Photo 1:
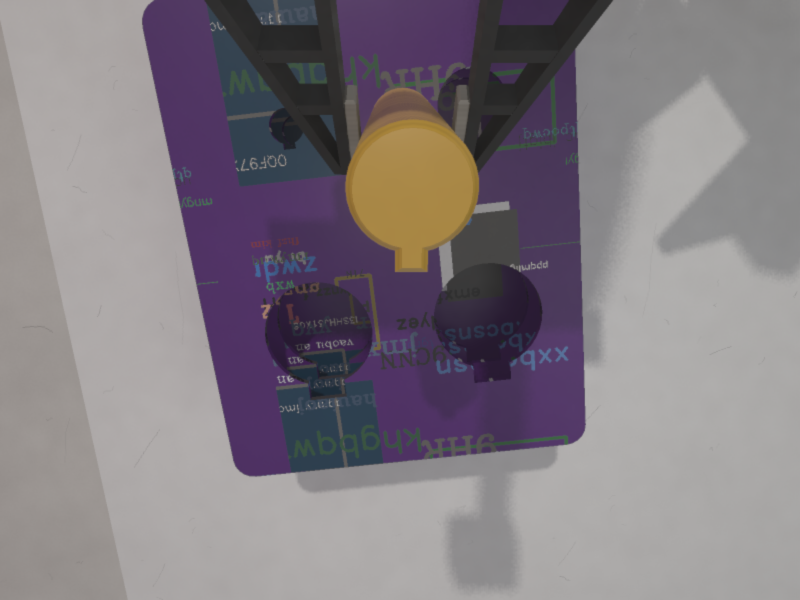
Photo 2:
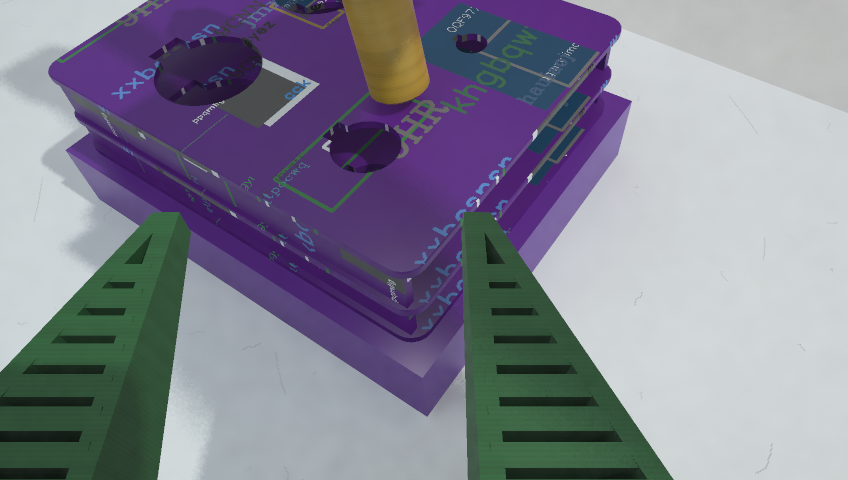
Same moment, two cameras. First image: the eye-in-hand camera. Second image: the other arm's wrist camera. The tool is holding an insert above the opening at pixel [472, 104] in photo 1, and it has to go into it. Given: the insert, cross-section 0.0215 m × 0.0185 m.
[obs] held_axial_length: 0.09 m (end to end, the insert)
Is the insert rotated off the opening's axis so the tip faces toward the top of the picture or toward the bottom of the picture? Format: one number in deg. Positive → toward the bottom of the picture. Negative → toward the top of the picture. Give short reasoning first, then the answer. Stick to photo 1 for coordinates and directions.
Tip at (402, 121)
50 mm back along its center line: (406, 147)
If it were straight, that would be at (404, 97)
The difference has a component of 49.0 px toward the bottom of the picture
At about 5.18 px/mm, that's 49.0 / 5.18 = 9.5 mm
Its tail end leans asin(9.5 / 50) = 11° that way, so its tip points toward the top of the picture
So: -11
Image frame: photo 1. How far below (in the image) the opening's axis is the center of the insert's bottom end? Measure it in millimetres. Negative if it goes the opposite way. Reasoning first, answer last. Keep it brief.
Tip at (402, 121), opening at (472, 104)
Gap along the axis ≈ 4.7 mm
Pushed straight in, it lands at (402, 123)
Its miss has a component of 18.7 px toward the bottom of the picture
Scale that way ≈ 3.51 px/mm
Offset = 18.7 / 3.51 = 5.3 mm
So: +5.3
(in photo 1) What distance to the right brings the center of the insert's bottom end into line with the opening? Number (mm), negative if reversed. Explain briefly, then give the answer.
Tip at (402, 121), opening at (472, 104)
Gap along the axis ≈ 4.7 mm
Pushed straight in, it lands at (402, 123)
Its miss has a component of 70.0 px to the left
Scale that way ≈ 3.32 px/mm
Offset = 70.0 / 3.32 = 21.1 mm
So: +21.1
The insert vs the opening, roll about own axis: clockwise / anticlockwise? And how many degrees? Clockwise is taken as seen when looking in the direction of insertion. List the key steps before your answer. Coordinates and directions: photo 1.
Across its tip, its midline runs from (374, 121) to (430, 121)
Matched to the opening, that would run from (374, 124) to (430, 118)
So it's rolled about 6° clockwise
So: 6° clockwise
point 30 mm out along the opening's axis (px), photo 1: (489, 88)
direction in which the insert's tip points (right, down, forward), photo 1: [-0.01, -0.42, 0.91]
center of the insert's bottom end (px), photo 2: (400, 88)
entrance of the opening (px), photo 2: (365, 146)
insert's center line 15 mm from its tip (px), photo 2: (388, 43)
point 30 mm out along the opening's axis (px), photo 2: (351, 61)
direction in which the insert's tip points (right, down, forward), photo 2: [0.20, 0.68, 0.71]
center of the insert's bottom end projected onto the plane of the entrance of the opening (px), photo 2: (401, 100)
